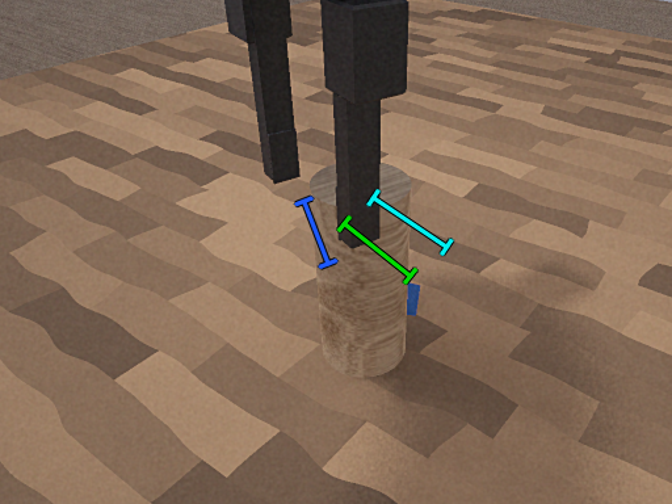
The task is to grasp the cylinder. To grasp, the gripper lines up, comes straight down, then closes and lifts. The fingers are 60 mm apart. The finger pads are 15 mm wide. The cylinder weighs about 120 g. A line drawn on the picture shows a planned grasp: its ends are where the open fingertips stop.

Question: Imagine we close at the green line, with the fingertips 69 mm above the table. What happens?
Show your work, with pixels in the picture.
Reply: Open fingertips: [344, 223] and [410, 276]
Way in: clear.
The fingers overlap it by 40 mm from their tips.
Width at the pads: 48 mm
Once gripped, the pads press on it head-on.
Weight: about 120 g
Center of mass: [362, 273], 7 mm horizontally from the middle of where it's gripped
The pads can hold that.
Answer: It's held firmly, and lifts cleanly.
